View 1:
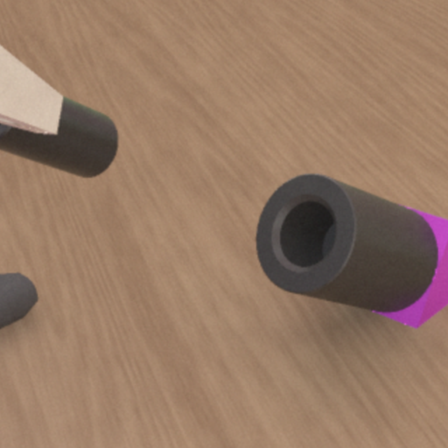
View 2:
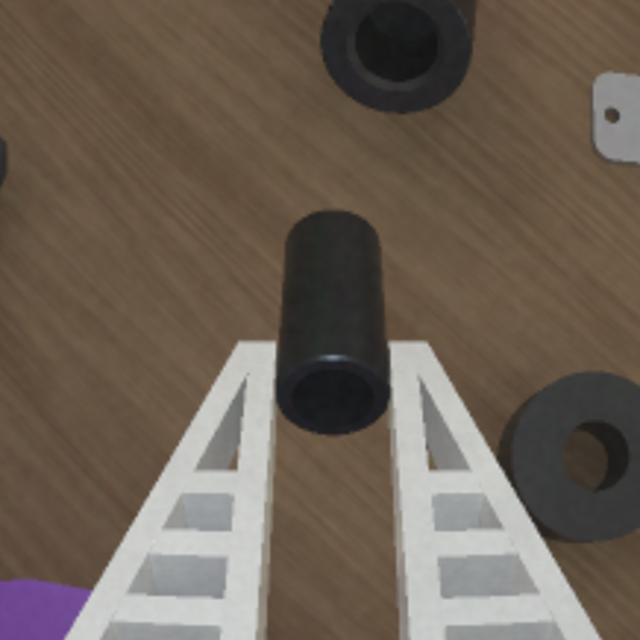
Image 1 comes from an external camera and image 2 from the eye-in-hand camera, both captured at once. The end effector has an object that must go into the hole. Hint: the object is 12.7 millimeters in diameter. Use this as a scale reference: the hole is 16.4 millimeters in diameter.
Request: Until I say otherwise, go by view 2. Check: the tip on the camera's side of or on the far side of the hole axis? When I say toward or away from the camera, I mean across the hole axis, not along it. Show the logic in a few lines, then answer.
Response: View 2: tip at [332, 249], hole at [395, 47]
View 1: tip at [90, 144], hole at [303, 233]
Let g be the gap along the axis, d the offset away from view 2's camera, and s the offset to the right in view 2
s ≈ -1.2 mm
In view 2 it looks 27.6 mm out along the axis: 0.44 g + 0.9 d + 0.01 s = 27.6
In view 1 it looks 43.1 mm out along the axis: 0.59 g + 0.05 d - 0.81 s = 43.1
Solving: g = 71.8 mm, d = -4.4 mm
Final answer: Camera's side
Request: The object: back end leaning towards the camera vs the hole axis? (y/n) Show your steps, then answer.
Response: If it were straight, the object would be seen about 38° from end-on
It's seen about 36° from end-on
Its back end leans 38 - 36 = 2° towards the camera, so its tip points away from the camera
Final answer: Yes
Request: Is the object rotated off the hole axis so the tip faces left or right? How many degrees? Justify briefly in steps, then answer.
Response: Tip at [332, 249]
20 mm back along its center line: [332, 351]
If it were straight, that would be at [304, 350]
The difference has a component of 27.7 px right
At about 8.63 px/mm, that's 27.7 / 8.63 = 3.2 mm
Its back end leans asin(3.2 / 20) = 9° that way, so its tip points left
Final answer: 9 degrees left
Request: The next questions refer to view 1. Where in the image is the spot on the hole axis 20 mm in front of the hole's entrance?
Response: [254, 217]
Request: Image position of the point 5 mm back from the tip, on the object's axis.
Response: [74, 138]
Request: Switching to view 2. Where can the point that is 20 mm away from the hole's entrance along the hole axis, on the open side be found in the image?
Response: [382, 95]
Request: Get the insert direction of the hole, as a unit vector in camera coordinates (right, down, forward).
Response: [0.16, -0.49, 0.85]
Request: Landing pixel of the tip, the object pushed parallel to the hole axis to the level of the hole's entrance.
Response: [394, 27]
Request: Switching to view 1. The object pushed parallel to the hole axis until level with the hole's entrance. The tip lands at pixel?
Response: [305, 215]
